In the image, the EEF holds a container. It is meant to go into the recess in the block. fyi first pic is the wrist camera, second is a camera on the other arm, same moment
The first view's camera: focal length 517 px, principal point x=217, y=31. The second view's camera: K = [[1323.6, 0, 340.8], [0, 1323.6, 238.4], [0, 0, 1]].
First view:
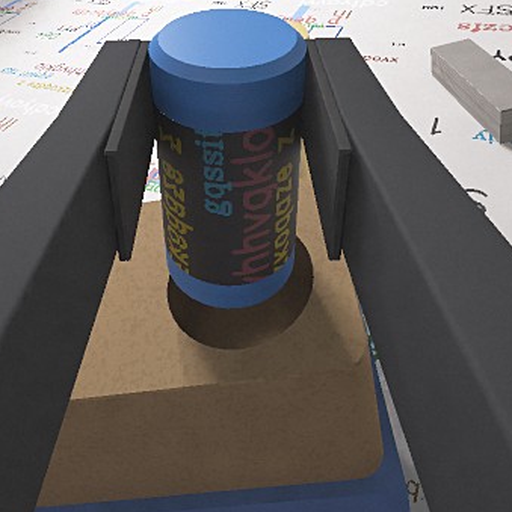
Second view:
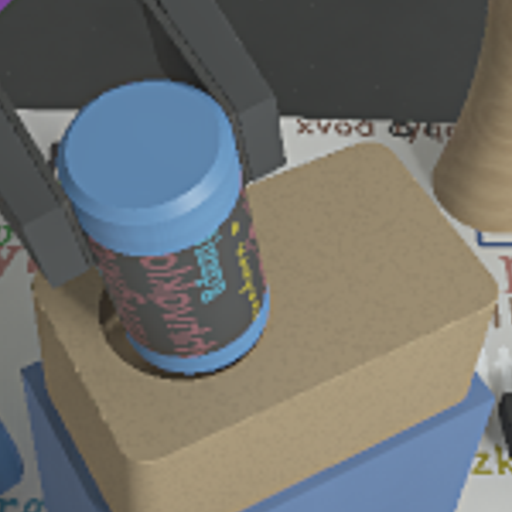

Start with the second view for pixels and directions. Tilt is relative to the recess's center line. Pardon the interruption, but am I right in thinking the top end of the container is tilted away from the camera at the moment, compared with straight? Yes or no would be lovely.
No
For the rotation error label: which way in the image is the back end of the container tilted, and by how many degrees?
Left, 9°
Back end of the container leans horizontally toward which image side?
Left
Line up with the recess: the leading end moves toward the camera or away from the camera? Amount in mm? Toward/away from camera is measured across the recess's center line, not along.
away, 2.5 mm
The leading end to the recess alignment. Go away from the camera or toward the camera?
away
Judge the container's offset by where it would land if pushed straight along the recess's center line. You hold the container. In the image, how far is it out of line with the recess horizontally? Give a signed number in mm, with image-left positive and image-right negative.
-3.1 mm
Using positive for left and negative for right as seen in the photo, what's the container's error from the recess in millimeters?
-3.1 mm
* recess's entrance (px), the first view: x=239, y=275
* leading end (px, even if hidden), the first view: x=230, y=256
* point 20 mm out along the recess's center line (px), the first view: x=221, y=216
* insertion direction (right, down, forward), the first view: [0.21, 0.88, 0.42]
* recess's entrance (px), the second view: x=183, y=309
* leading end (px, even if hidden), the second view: x=197, y=311
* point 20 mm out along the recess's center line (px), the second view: x=183, y=253
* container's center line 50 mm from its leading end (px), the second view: x=154, y=179
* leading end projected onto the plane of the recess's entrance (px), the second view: x=197, y=318
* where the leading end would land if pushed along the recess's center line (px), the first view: x=232, y=264
